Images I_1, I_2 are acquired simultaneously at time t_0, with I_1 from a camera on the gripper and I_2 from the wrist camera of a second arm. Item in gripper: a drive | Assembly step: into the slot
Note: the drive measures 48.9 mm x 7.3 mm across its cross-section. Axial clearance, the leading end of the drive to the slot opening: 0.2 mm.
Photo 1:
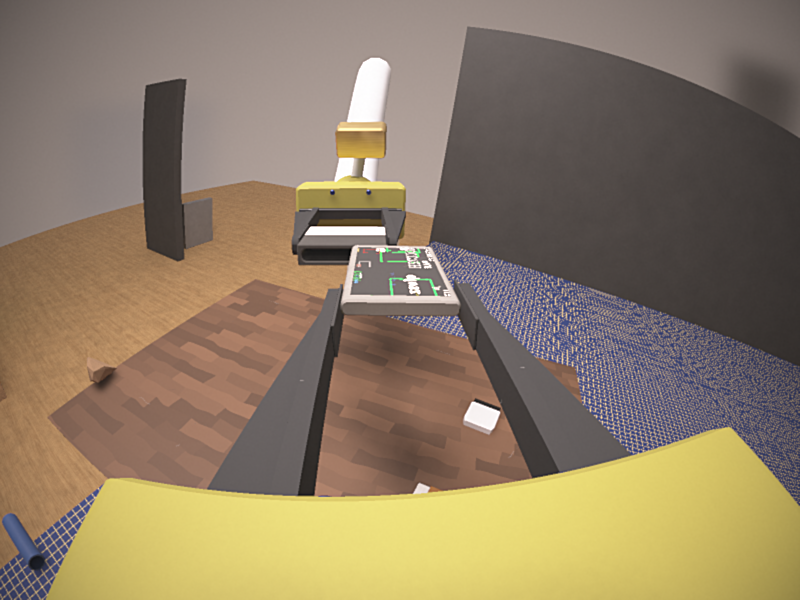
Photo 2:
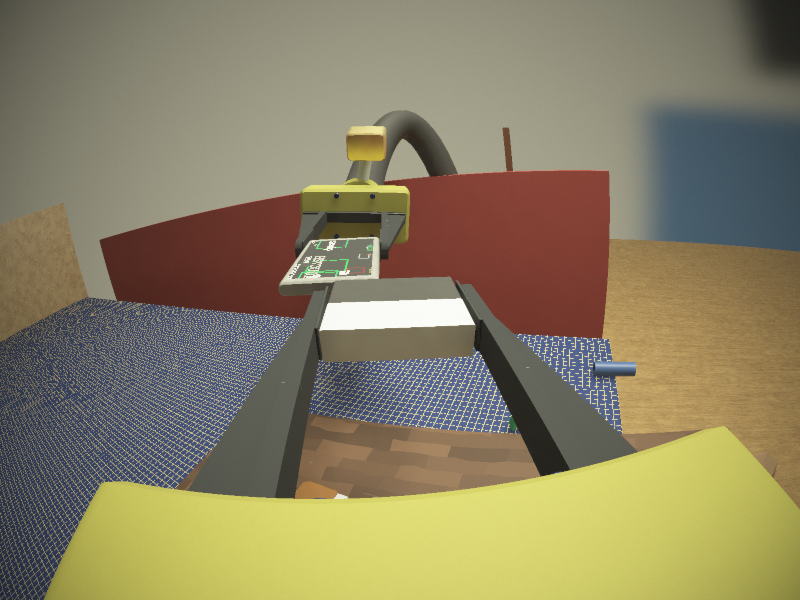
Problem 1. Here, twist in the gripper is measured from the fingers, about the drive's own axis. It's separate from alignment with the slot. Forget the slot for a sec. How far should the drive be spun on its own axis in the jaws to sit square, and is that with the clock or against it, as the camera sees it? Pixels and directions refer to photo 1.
4 degrees against the clock
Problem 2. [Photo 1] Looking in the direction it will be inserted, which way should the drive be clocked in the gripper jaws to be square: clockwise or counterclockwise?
Counterclockwise
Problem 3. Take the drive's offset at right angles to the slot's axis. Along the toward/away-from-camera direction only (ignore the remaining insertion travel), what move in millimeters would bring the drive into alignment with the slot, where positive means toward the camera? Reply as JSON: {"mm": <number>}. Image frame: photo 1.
{"mm": -4.9}
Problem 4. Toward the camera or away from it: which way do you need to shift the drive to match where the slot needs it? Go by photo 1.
Away
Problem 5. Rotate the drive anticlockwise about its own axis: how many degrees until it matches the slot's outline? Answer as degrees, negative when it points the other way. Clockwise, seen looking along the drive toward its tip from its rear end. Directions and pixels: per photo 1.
0
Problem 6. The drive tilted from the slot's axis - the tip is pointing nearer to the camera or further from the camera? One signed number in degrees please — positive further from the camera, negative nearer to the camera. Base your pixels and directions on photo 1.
0
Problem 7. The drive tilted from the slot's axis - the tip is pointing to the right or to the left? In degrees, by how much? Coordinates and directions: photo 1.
0°
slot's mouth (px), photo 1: [341, 255]
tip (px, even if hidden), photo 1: [392, 251]
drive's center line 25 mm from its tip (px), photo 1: [394, 264]
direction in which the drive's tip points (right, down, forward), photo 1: [-0.08, -0.41, 0.91]
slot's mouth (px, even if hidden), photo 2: [393, 291]
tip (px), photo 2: [327, 287]
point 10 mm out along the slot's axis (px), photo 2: [392, 283]
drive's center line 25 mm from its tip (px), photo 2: [333, 270]
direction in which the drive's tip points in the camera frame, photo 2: [0.06, 0.40, -0.91]
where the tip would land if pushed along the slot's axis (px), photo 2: [327, 288]
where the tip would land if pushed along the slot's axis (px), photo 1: [392, 251]
